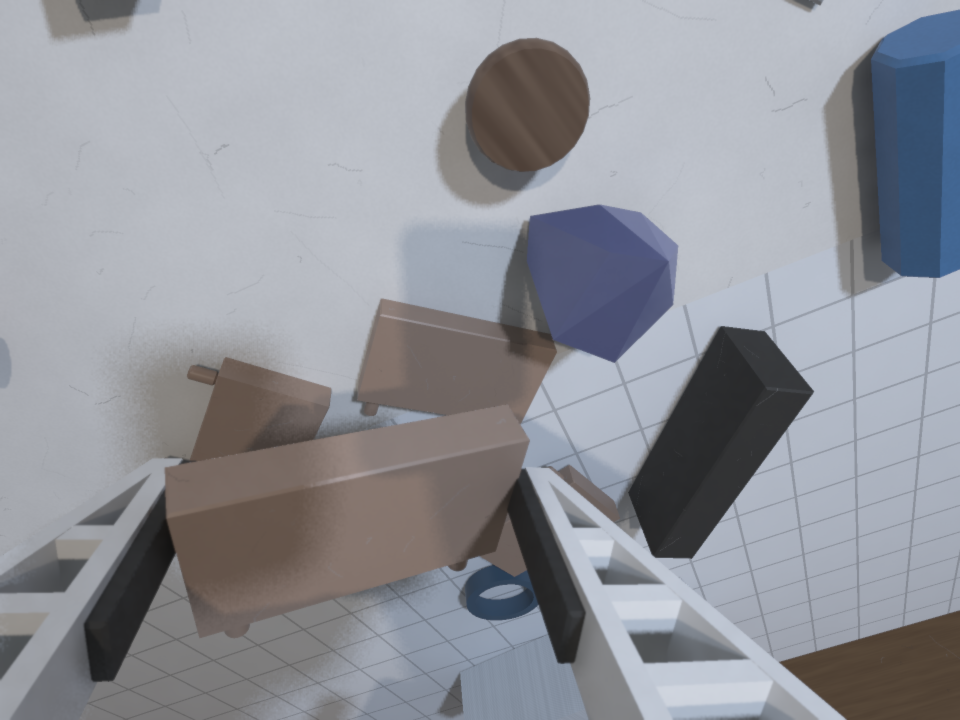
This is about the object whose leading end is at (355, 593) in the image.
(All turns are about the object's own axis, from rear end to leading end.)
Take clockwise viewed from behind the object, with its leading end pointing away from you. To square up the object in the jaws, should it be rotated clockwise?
yes
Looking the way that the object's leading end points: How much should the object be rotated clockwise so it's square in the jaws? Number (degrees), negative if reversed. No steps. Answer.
17
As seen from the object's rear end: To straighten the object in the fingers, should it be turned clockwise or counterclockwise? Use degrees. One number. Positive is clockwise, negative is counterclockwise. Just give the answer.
17
